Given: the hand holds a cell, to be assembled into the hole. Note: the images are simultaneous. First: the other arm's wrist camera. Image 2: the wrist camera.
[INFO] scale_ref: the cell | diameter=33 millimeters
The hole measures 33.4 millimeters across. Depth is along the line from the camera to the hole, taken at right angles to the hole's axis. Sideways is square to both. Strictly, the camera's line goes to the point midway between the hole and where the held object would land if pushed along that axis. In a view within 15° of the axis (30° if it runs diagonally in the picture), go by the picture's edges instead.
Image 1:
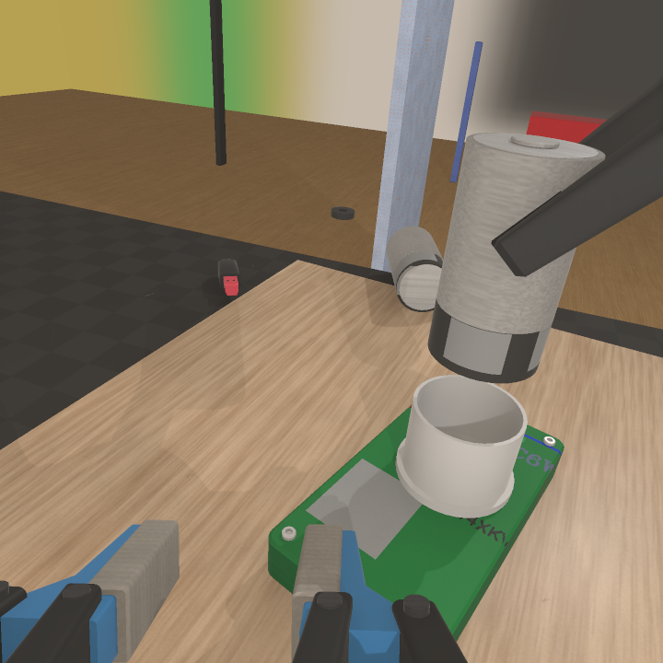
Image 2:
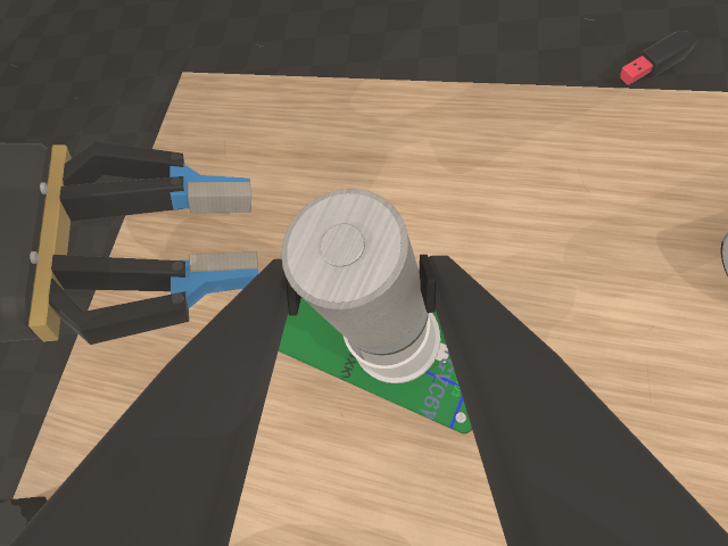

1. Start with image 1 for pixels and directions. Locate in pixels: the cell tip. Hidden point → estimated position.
[481, 352]
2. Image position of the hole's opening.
[469, 407]
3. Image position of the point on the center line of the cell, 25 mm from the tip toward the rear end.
[500, 277]
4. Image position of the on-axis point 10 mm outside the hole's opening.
[475, 381]
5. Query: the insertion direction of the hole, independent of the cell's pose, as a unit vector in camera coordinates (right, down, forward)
[-0.07, 0.86, 0.51]
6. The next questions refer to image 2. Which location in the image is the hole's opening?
[385, 323]
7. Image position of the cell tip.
[383, 310]
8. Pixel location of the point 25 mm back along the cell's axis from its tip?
[370, 289]
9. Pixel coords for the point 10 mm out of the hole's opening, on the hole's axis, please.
[380, 317]
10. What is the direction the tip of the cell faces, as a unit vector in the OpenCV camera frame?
[0.20, 0.34, 0.92]
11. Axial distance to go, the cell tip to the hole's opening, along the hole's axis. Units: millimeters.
19 mm
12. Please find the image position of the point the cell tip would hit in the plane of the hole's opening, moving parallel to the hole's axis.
[391, 323]
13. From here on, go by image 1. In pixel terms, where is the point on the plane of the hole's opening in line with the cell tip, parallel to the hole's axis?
[469, 402]
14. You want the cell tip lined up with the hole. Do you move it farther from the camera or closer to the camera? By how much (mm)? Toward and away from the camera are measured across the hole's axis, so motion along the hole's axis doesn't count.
3 mm closer
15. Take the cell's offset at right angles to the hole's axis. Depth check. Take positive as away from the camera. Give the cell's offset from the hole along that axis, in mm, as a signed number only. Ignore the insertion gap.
+3
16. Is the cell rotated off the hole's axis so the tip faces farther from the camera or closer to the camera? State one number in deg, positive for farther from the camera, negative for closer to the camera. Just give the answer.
0
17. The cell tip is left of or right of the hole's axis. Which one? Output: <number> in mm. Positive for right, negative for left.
0
